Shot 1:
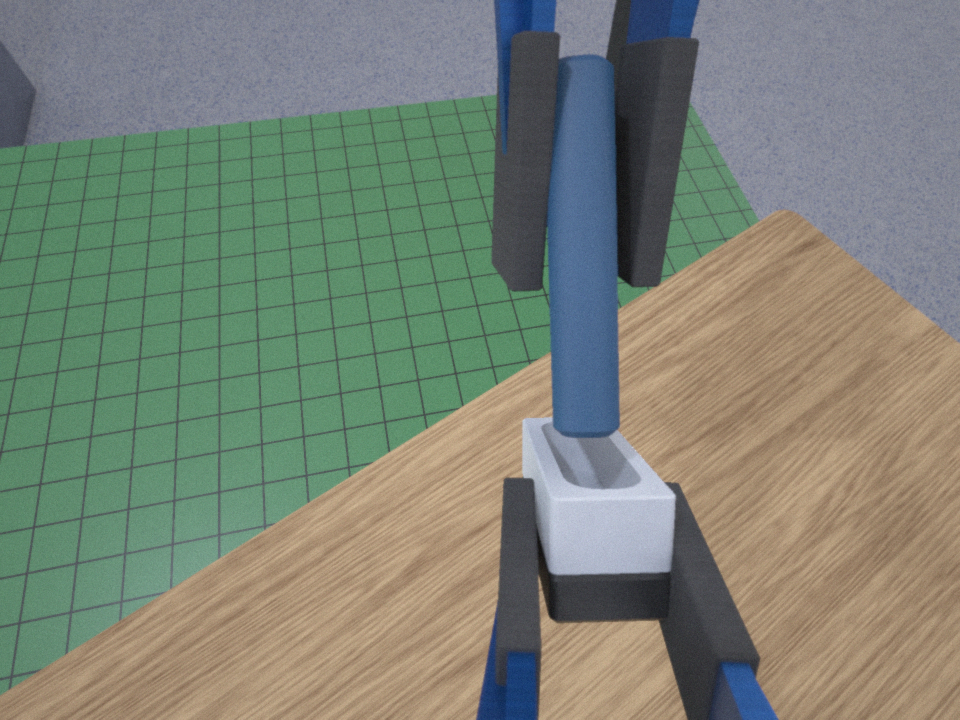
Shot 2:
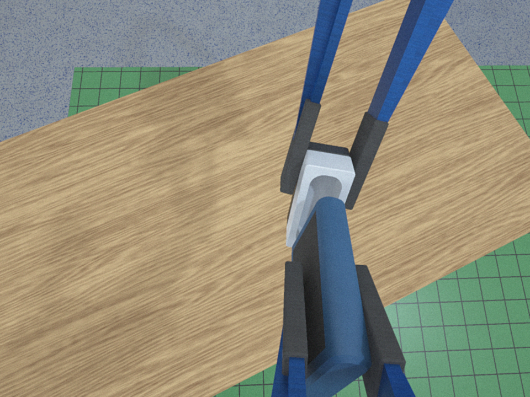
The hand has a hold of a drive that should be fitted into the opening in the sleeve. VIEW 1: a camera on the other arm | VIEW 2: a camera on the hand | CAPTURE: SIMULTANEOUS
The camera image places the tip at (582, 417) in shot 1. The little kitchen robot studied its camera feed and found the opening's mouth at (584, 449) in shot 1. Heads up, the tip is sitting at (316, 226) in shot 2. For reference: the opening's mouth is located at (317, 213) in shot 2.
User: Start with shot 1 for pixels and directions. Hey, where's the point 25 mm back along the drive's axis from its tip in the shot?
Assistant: (579, 300)
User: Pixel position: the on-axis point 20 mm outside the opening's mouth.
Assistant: (586, 355)
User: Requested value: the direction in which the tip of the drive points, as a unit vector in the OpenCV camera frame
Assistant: [0.04, 0.99, 0.09]
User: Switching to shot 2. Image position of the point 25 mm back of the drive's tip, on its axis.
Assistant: (319, 272)
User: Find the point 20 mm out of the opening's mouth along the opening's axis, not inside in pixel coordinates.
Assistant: (319, 243)
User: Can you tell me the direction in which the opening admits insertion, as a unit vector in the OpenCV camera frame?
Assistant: [0.09, -0.59, 0.80]
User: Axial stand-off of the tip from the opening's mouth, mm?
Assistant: 6 mm
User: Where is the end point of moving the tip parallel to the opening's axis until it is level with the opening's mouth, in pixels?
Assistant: (315, 218)
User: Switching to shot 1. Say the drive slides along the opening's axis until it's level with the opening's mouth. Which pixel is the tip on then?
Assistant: (581, 444)
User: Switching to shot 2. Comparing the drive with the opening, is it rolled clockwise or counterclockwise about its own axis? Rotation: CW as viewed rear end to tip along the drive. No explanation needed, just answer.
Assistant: clockwise
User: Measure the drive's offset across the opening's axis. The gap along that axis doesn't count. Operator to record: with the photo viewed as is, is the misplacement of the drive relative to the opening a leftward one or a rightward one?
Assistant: Leftward
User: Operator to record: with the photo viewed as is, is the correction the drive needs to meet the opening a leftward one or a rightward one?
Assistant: Rightward
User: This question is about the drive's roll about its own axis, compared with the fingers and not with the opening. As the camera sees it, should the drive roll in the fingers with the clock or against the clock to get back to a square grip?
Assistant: against the clock
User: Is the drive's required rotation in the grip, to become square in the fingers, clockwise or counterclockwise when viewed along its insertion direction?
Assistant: Counterclockwise
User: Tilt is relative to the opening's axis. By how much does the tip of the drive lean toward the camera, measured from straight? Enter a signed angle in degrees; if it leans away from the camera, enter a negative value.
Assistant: 5°
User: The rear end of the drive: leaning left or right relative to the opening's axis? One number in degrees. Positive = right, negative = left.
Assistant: 0
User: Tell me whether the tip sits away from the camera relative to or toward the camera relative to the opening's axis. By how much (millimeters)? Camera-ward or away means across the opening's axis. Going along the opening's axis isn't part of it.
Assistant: 3 mm away
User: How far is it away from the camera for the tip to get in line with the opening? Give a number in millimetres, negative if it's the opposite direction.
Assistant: -3
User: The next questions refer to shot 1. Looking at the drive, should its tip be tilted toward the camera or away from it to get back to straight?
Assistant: away
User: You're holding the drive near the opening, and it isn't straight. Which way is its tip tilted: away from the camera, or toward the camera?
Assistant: toward
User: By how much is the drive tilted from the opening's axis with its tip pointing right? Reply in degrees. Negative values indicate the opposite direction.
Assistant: 2
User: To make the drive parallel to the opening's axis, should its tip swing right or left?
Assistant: left
